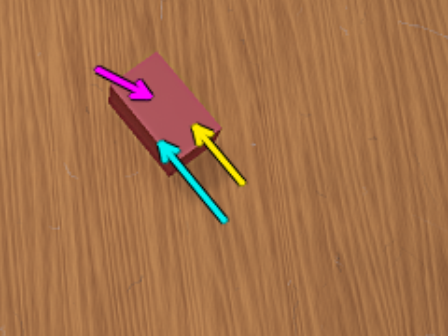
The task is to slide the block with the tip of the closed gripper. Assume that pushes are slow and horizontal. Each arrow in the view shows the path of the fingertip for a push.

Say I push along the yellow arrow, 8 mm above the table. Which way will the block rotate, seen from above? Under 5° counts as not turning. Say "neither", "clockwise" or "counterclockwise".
counterclockwise
